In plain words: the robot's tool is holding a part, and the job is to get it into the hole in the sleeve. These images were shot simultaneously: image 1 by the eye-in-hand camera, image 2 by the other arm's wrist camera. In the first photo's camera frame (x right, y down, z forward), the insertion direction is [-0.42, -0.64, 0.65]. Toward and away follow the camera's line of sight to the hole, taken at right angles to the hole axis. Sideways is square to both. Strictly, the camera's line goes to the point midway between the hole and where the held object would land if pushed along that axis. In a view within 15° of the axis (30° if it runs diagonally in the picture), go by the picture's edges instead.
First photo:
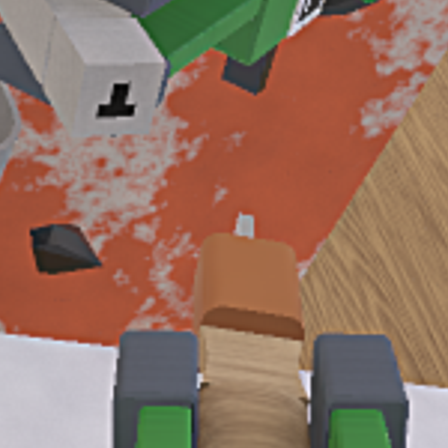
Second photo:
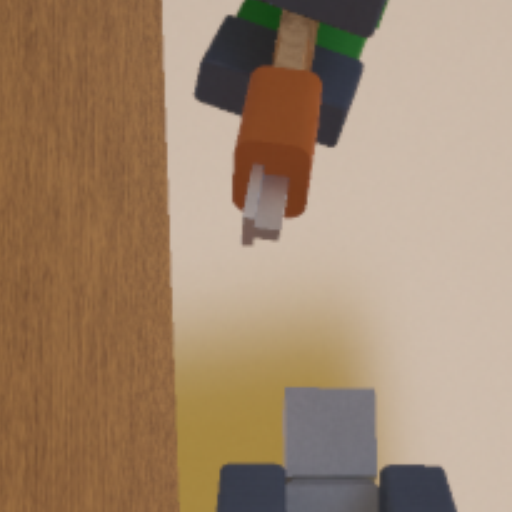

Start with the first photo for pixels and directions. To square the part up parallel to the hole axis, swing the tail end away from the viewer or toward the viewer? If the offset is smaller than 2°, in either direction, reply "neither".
away
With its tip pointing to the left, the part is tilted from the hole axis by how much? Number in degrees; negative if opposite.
-15
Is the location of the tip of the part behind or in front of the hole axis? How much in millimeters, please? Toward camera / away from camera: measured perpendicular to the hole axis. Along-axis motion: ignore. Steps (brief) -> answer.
The first photo: tip at (242, 229), hole at (118, 100)
The second photo: tip at (260, 233), hole at (327, 399)
Let g be the gap along the axis, d the offset away from the first photo's camera, and s the offset to the right in the first photo
s ≈ 4.9 mm
In the first photo it looks 25.9 mm out along the axis: 0.66 g + 0.75 d - 0.01 s = 25.9
In the second photo it looks 23.6 mm out along the axis: 0.97 g + 0.18 d + 0.19 s = 23.6
Solving: g = 20.3 mm, d = 16.8 mm
Answer: behind, 16.8 mm
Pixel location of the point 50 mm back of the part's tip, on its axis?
(253, 438)
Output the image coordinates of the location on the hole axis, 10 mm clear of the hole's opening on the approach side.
(143, 139)
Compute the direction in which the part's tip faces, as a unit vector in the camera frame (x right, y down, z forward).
[-0.03, -0.51, 0.86]
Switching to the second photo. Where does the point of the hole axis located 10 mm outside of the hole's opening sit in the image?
(326, 335)
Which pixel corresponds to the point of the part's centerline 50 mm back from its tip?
(296, 39)
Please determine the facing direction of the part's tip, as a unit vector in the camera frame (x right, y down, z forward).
[-0.10, 0.75, -0.65]
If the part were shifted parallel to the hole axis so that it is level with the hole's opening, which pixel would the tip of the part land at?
(261, 372)
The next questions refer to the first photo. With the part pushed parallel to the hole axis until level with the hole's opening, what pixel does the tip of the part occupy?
(188, 149)
